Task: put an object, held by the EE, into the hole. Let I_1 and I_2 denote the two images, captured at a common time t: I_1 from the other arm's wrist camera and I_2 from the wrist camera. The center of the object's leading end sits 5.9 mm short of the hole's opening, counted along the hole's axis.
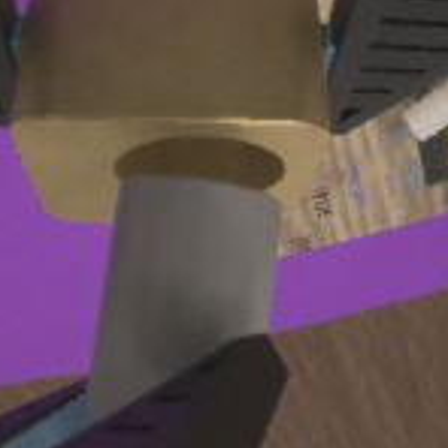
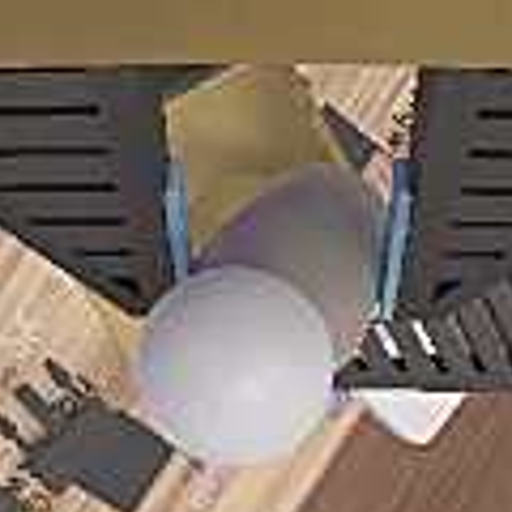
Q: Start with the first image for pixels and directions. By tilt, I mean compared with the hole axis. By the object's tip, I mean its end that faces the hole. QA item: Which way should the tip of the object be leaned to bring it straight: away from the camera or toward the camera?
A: The tip should be leaned 9° away from the camera.

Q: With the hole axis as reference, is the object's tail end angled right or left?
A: left

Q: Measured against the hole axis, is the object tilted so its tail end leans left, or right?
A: left

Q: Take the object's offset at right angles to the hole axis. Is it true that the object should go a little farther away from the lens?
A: Yes

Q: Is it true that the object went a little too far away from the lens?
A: No
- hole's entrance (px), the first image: (199, 172)
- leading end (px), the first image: (201, 193)
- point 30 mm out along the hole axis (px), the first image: (196, 427)
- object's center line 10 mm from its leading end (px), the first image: (188, 287)
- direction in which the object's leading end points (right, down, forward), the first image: [0.14, -0.95, 0.29]
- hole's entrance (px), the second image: (258, 256)
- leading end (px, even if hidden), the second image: (321, 236)
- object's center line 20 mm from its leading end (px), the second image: (285, 290)
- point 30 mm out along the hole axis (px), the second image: (248, 355)
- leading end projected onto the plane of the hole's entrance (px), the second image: (320, 222)
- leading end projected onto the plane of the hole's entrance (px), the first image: (201, 142)

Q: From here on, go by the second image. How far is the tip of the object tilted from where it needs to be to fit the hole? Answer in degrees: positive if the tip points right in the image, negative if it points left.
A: +12°

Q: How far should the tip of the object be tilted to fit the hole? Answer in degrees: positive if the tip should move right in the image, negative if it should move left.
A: -12°

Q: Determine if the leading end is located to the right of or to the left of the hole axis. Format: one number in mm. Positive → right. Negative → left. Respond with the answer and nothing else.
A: 7.4

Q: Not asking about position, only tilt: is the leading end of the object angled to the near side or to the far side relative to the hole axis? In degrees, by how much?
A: far side, 1°
